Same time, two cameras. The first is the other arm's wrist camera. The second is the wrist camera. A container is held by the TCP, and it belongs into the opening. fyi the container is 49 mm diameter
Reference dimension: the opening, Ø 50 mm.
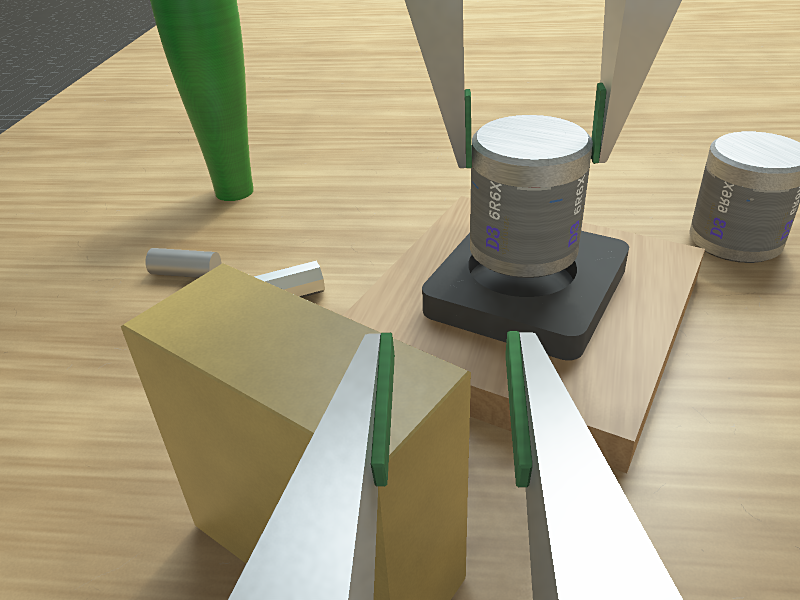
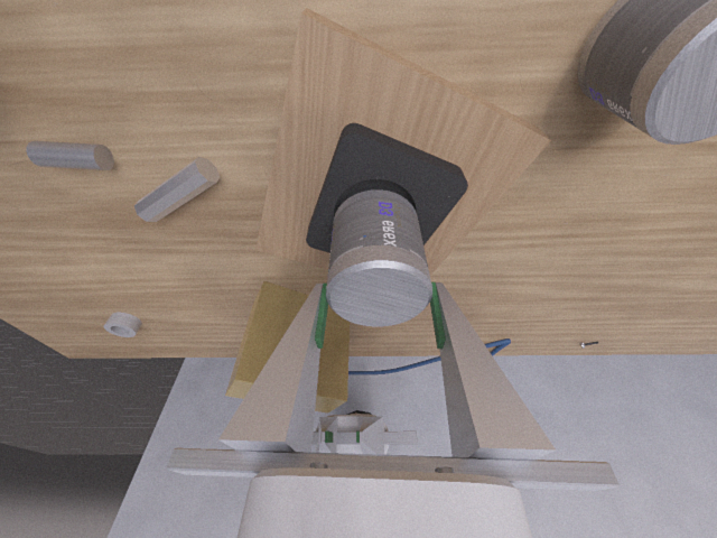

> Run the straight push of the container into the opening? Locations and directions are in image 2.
Yes. It's lined up and straight, so push it straight in.
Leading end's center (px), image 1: [523, 250]
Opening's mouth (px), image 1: [522, 265]
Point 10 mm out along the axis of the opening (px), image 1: [523, 247]
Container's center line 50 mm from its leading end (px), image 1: [530, 147]
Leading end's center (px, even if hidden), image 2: [375, 224]
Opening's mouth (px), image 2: [374, 216]
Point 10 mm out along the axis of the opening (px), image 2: [375, 226]
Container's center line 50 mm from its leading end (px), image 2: [378, 291]
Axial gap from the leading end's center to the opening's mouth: 0.8 cm
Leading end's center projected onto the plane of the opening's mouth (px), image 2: [374, 215]
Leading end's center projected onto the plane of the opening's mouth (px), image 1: [522, 264]
